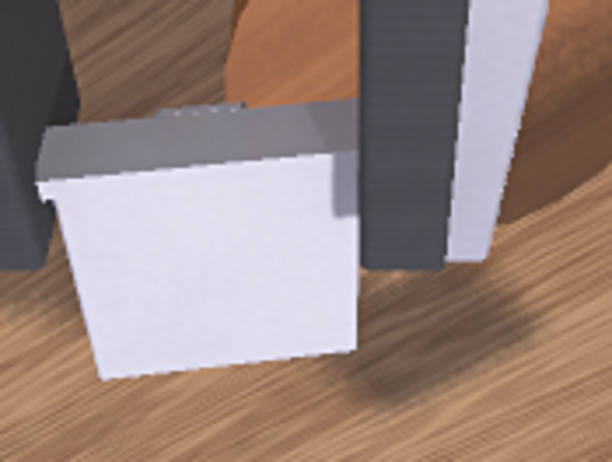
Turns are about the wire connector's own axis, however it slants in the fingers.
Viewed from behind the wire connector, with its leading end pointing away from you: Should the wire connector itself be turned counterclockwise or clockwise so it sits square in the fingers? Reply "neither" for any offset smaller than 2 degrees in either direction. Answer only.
Clockwise

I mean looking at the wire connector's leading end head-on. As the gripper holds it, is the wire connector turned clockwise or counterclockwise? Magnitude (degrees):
Clockwise, 8.6 degrees

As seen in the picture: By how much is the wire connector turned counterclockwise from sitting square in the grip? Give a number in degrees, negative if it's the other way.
+8.6

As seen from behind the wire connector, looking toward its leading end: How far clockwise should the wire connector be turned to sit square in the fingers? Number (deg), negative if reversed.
+8.6
